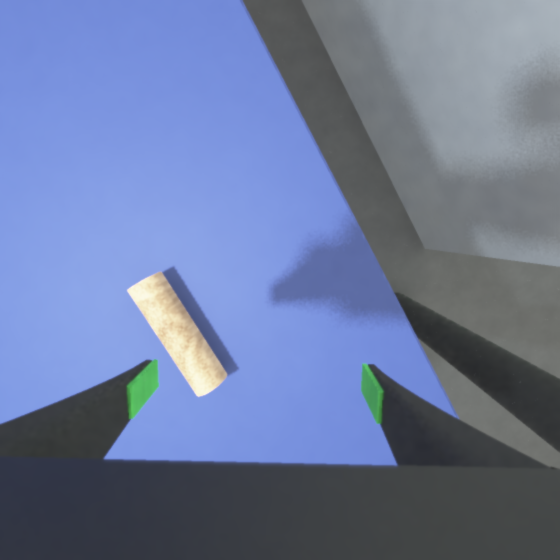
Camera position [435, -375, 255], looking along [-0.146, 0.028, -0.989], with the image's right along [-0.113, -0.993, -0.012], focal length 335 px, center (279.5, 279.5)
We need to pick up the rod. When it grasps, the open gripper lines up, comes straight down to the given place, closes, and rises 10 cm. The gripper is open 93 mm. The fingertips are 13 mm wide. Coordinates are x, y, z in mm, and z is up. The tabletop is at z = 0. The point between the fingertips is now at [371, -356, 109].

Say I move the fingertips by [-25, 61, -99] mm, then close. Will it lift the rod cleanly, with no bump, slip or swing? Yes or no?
Yes

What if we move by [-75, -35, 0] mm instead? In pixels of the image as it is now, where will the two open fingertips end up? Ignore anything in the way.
[254, 510] and [445, 514]

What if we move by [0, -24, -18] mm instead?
[217, 353] and [400, 356]
